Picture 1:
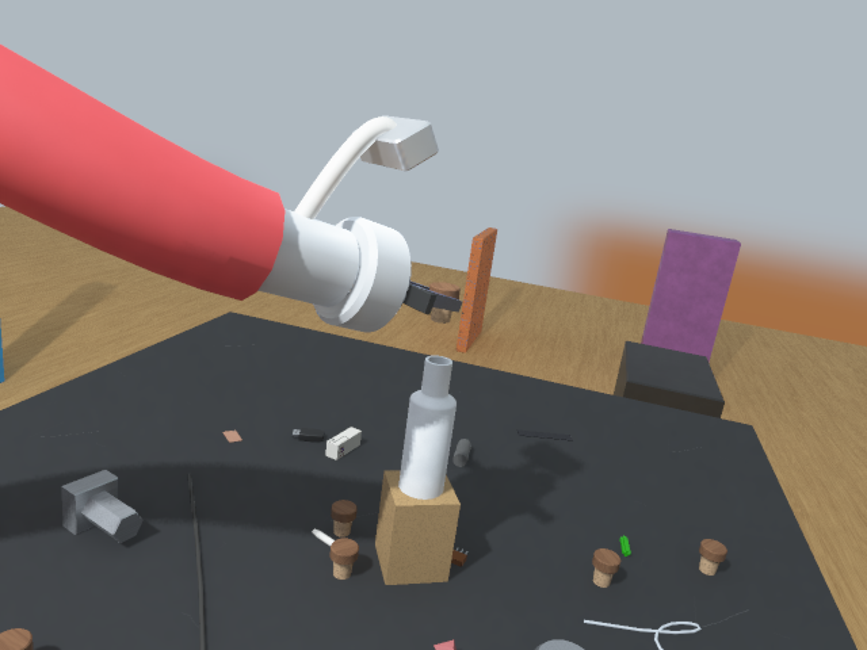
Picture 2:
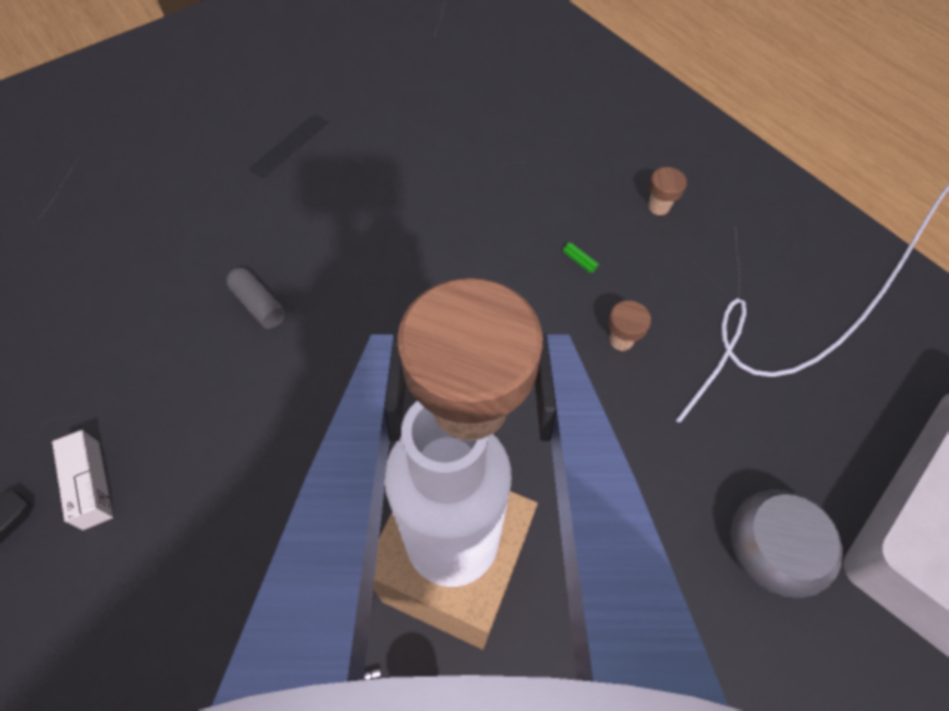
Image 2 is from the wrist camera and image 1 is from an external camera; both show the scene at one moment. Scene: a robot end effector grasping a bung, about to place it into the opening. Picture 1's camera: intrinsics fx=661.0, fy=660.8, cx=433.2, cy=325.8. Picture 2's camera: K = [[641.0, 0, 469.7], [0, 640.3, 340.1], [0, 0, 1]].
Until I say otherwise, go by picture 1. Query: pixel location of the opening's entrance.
(439, 360)
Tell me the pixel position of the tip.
(440, 320)
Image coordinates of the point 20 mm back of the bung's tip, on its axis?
(443, 297)
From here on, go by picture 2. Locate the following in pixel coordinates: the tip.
(470, 405)
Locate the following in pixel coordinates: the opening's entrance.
(445, 430)
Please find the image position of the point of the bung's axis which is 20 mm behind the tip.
(470, 361)
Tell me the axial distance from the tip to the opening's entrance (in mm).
40.4
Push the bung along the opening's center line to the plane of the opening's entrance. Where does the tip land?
(468, 466)
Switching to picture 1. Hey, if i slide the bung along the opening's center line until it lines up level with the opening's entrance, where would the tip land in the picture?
(434, 364)
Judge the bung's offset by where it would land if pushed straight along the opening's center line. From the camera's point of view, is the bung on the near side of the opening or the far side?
The near side.
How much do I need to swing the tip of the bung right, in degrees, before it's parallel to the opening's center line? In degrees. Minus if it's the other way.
0
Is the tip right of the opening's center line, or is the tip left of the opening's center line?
left
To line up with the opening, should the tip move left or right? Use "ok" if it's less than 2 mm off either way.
right
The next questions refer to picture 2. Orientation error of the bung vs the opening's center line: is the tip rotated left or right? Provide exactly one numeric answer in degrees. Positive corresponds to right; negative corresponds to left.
0
